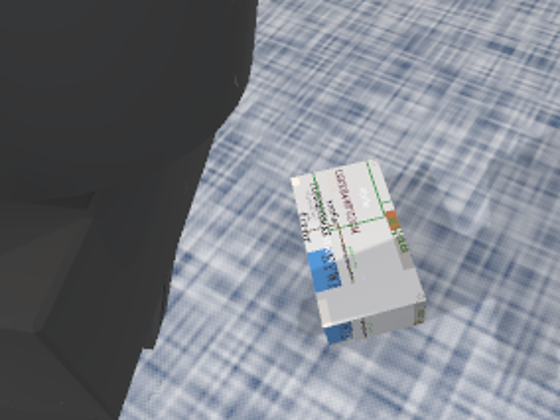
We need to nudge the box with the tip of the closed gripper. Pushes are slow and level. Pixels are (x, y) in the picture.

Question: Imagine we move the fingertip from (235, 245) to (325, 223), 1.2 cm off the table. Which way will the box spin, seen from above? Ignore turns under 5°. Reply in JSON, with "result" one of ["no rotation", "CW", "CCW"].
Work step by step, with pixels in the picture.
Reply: In the picture, it goes mostly right.
The center of mass is at (354, 247).
The push's line passes above the center of mass.
Pushing right, above the center of mass, turns it clockwise.
Answer: {"result": "CW"}
